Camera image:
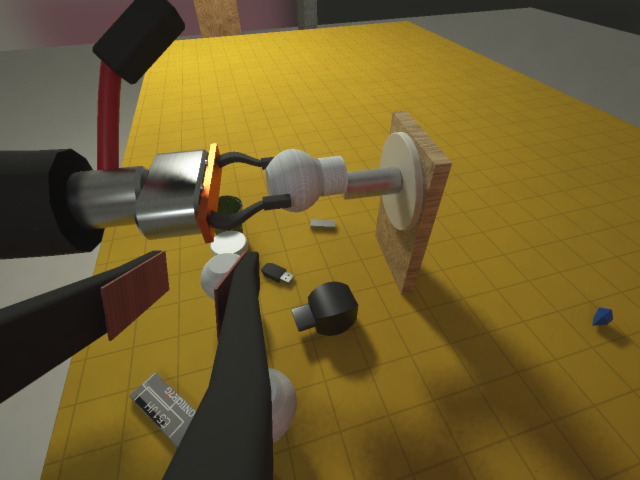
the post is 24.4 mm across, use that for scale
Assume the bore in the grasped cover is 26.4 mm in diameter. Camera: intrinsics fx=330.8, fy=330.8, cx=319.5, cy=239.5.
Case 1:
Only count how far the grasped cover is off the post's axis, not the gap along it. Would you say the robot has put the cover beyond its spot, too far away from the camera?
No
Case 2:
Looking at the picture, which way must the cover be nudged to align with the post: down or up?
Down
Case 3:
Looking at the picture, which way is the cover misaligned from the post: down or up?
Up
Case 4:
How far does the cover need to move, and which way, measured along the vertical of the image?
9.9 mm toward the bottom
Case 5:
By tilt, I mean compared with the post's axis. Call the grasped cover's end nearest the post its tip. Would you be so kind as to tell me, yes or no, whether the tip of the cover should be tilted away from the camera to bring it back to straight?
No
